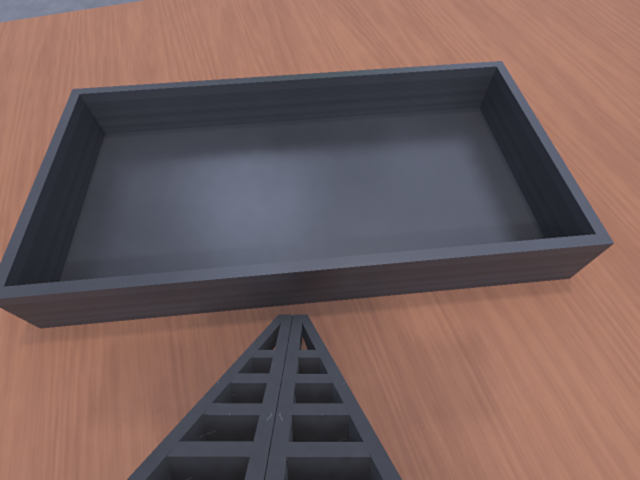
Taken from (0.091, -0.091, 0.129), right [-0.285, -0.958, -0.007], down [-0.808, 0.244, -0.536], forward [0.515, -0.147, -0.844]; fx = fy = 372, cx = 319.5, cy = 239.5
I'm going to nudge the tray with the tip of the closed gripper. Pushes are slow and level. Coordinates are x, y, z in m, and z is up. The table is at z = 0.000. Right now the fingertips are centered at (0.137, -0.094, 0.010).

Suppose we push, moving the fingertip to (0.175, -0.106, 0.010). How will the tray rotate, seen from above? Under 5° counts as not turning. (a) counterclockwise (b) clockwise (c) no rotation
c

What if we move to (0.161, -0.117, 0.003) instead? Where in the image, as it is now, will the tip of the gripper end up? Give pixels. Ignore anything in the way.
(335, 251)
